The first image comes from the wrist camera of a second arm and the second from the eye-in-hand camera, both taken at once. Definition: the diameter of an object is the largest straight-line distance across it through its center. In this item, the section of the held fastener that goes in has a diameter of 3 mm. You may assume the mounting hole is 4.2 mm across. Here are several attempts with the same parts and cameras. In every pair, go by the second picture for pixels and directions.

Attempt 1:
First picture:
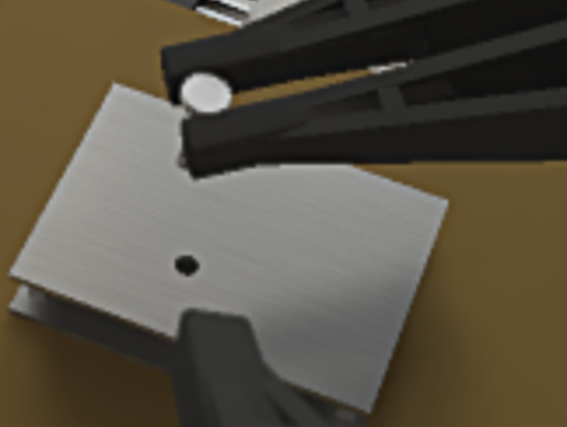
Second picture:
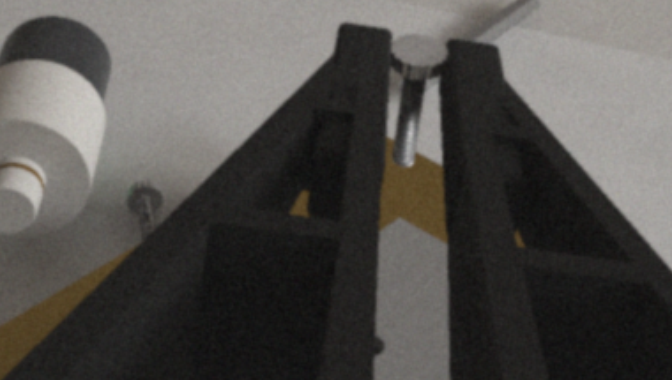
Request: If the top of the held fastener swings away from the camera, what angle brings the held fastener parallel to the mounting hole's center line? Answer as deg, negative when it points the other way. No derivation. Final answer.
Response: 5.0
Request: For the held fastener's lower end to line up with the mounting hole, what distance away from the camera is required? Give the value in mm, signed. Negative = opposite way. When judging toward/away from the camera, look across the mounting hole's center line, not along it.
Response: -3
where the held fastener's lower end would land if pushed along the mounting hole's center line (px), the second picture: (371, 330)
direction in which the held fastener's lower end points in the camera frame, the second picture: [-0.12, 0.85, 0.51]
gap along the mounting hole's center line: 29 mm

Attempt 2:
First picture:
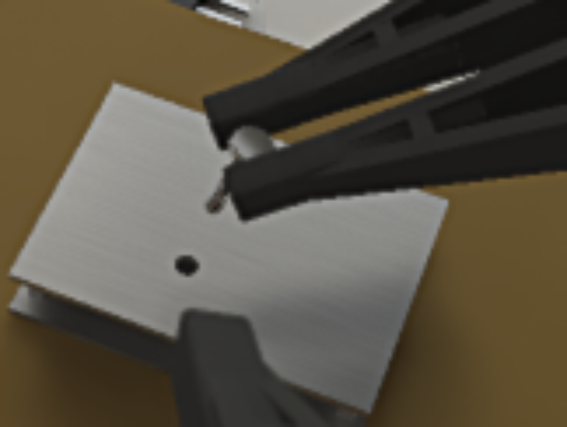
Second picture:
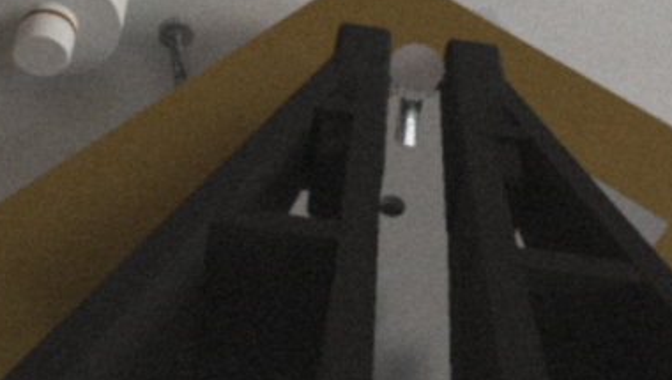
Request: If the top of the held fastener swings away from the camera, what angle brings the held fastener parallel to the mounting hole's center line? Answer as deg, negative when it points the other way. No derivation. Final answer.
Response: 15.8
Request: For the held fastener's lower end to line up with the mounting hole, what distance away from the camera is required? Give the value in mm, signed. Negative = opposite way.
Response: 3
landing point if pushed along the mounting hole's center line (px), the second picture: (389, 220)
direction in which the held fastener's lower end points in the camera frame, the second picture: [-0.08, 0.60, 0.80]
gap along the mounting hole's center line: 16 mm

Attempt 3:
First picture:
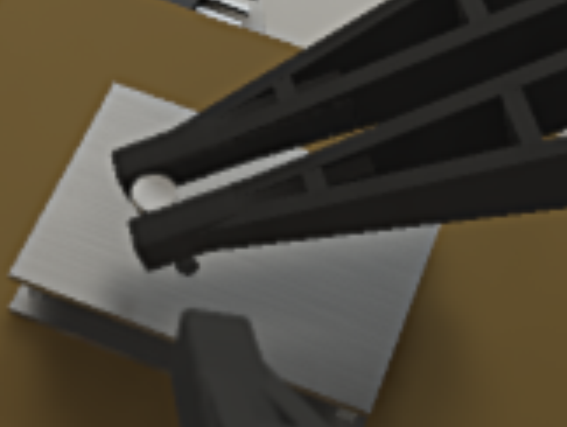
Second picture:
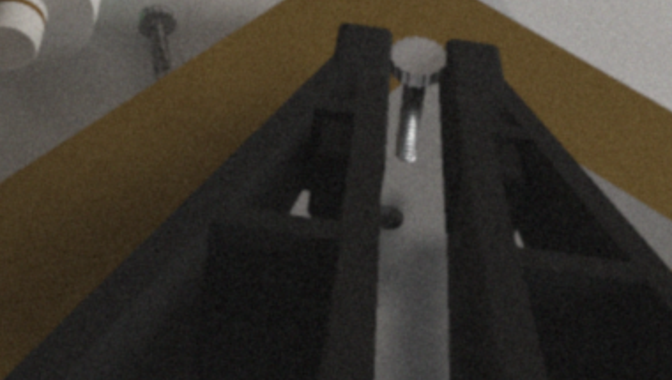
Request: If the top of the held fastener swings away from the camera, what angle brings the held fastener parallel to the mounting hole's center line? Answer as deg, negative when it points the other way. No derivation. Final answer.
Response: 0.0
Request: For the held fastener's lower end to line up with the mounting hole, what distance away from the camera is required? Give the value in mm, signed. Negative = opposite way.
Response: -7
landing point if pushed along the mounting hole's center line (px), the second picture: (400, 178)
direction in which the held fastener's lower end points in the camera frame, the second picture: [-0.10, 0.78, 0.61]
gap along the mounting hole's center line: 5 mm

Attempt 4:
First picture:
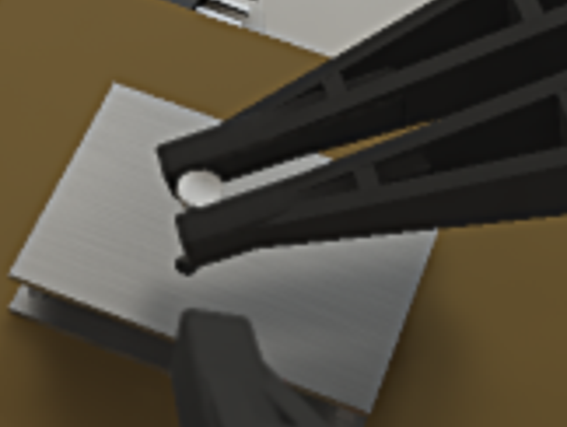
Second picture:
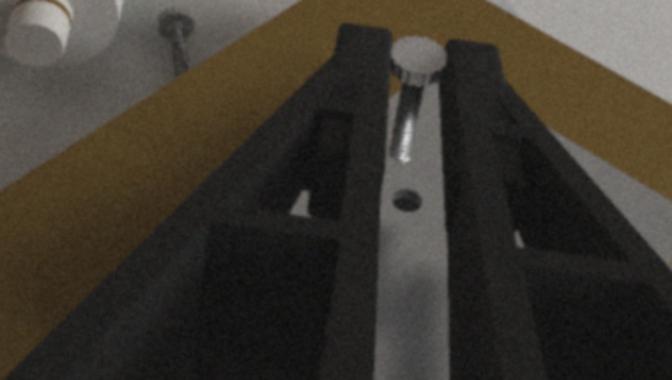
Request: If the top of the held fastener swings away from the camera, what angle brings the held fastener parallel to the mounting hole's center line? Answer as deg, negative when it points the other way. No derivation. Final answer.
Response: 0.0
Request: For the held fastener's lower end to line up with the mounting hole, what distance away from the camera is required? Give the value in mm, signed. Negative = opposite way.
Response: 0
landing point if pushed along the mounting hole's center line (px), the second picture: (391, 195)
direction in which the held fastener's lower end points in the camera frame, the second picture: [-0.15, 0.79, 0.60]
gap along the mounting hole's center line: 8 mm

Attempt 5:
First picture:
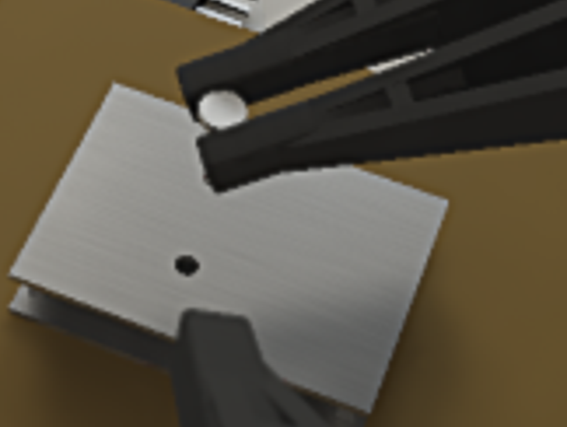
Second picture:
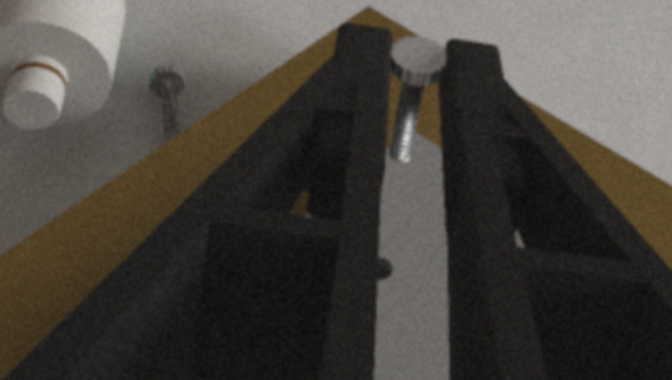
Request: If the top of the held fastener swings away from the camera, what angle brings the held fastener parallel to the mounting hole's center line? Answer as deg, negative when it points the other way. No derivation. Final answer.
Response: -0.1
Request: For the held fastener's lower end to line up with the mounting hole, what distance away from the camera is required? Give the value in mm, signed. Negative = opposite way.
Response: 2
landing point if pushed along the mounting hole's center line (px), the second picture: (375, 276)
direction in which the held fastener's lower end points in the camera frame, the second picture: [-0.15, 0.79, 0.59]
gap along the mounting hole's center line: 25 mm
